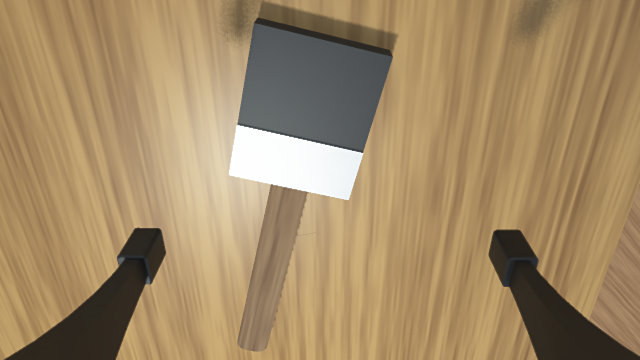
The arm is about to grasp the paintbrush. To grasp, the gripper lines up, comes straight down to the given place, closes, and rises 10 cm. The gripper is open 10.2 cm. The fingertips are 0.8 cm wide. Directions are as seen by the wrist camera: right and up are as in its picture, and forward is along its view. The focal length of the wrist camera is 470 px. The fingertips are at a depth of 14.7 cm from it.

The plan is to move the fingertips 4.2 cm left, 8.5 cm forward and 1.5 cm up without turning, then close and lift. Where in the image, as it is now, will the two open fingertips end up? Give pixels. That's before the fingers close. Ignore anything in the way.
[135, 189] and [341, 190]

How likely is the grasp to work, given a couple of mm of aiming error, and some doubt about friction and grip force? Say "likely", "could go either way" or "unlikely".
unlikely

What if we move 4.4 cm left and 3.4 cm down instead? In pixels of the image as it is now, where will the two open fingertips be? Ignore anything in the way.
[25, 350] and [349, 353]

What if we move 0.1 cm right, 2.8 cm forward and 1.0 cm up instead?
[192, 206] and [465, 207]

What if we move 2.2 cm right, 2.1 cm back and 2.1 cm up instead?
[217, 173] and [600, 175]

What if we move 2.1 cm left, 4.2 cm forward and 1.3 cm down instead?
[147, 258] and [400, 260]

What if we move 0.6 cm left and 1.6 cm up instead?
[146, 189] and [472, 191]

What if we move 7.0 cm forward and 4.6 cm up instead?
[214, 123] and [435, 123]

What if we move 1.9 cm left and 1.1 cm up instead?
[105, 207] and [430, 208]
